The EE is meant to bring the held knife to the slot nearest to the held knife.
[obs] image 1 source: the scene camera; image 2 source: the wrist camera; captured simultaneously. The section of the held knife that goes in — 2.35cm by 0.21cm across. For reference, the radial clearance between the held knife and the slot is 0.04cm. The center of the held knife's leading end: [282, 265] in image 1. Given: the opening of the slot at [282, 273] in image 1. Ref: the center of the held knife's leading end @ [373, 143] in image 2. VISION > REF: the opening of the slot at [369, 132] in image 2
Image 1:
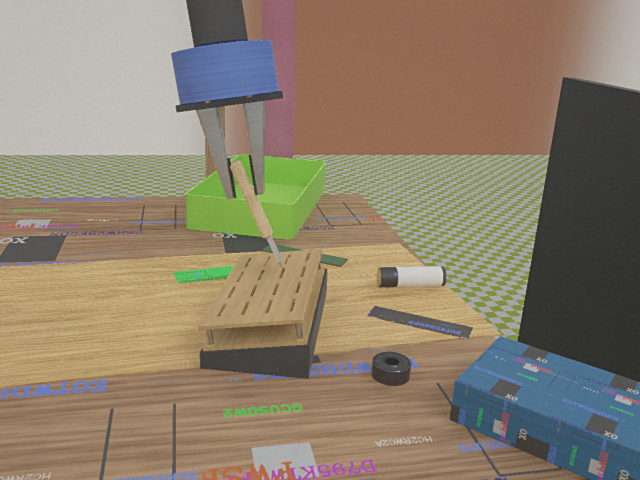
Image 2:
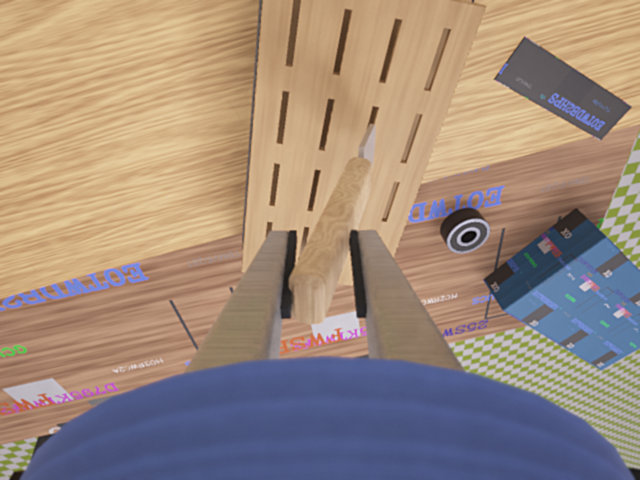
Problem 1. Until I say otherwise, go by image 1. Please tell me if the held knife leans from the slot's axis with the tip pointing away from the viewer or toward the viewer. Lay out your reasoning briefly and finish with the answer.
If it were straight, the held knife would be seen about 69° from end-on
It's seen about 73° from end-on
Its rear end leans 73 - 69 = 4° away from the viewer, so its tip points toward the viewer
Final answer: toward

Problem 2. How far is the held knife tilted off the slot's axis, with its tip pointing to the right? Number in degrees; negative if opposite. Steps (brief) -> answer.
Tip at [282, 265]
50 mm back along its center line: [259, 216]
If it were straight, that would be at [274, 212]
The difference has a component of 15.2 px to the left
At about 1.15 px/mm, that's 15.2 / 1.15 = 13.2 mm
Its rear end leans asin(13.2 / 50) = 15° that way, so its tip points to the right
Final answer: 15

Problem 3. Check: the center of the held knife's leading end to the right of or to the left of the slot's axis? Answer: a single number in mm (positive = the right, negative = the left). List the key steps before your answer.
Tip at [282, 265], slot at [282, 273]
Gap along the axis ≈ 7.5 mm
Pushed straight in, it lands at [283, 273]
Its miss has a component of 1.5 px to the right
Scale that way ≈ 1.11 px/mm
Offset = 1.5 / 1.11 = 1.4 mm
Final answer: 1.4

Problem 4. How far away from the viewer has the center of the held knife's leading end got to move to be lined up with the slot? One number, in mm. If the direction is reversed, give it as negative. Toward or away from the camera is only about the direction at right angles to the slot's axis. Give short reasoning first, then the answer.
Image 1: tip at [282, 265], slot at [282, 273]
Image 2: tip at [373, 143], slot at [369, 132]
Let g be the gap along the axis, d the offset away from image 1's camera, and s the offset to the right in image 1
s ≈ 1.4 mm
In image 1 it looks 6.5 mm out along the axis: 0.93 g + 0.37 d = 6.5
In image 2 it looks 4.8 mm out along the axis: 0.43 g - 0.88 d + 0.2 s = 4.8
Solving: g = 7.6 mm, d = -1.4 mm
Final answer: 1.4

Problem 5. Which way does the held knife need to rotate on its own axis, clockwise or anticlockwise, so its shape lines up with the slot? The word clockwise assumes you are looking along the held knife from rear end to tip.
clockwise

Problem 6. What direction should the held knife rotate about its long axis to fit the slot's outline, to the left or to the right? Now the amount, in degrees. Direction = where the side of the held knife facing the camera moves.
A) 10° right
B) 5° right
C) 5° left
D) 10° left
D
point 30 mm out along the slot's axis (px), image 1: [277, 242]
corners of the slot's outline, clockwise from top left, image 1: [282, 268], [285, 268], [281, 278], [278, 278]
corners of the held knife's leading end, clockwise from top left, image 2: [373, 131], [375, 131], [374, 154], [371, 154]
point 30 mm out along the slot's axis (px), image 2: [375, 165]
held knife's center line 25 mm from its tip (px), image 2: [362, 169]
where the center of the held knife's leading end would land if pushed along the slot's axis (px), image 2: [372, 135]

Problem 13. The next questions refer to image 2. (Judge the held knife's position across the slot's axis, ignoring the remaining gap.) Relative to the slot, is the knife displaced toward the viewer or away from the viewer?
Away from the viewer

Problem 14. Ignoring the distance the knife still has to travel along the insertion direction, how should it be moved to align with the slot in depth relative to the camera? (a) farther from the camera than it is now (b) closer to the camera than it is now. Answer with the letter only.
b
